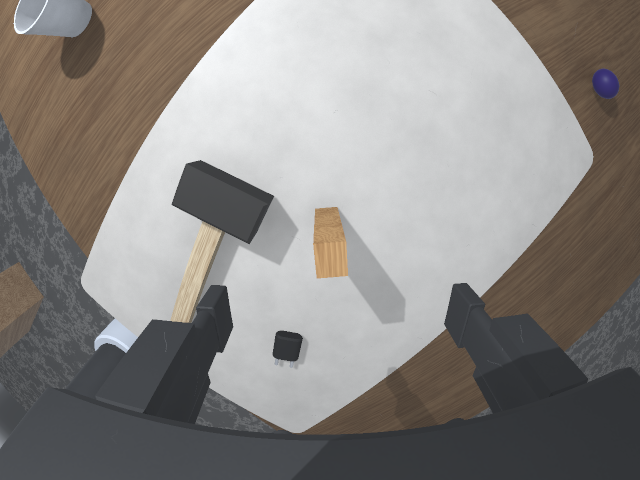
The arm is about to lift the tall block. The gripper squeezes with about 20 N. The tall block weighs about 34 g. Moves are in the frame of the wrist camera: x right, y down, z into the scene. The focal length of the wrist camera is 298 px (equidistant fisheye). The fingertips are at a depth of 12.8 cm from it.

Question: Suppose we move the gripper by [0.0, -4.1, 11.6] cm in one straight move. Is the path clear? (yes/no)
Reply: yes
